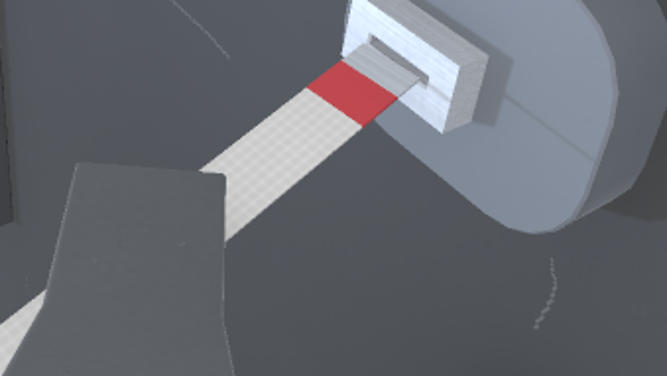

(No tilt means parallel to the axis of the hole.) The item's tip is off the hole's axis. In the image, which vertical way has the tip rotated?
Up

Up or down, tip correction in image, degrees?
Down 16°

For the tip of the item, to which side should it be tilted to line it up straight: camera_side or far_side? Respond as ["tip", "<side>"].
["tip", "far_side"]

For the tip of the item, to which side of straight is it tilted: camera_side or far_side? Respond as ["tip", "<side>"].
["tip", "camera_side"]

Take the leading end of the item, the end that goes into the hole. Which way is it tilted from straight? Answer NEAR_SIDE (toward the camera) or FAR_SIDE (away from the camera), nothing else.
NEAR_SIDE
